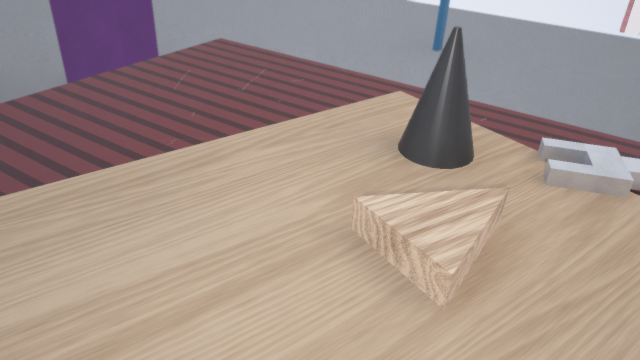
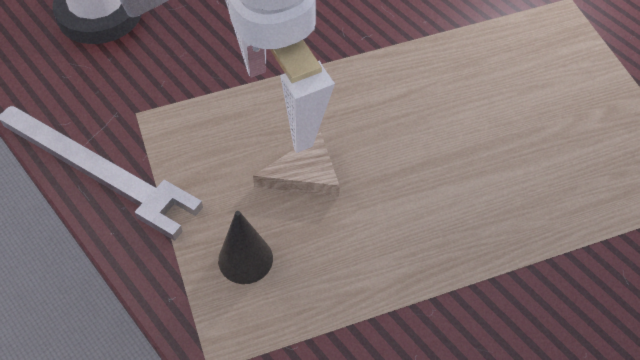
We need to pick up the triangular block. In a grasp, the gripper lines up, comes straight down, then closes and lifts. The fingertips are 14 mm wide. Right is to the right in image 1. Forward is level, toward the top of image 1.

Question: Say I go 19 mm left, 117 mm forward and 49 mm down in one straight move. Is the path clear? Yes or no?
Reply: No
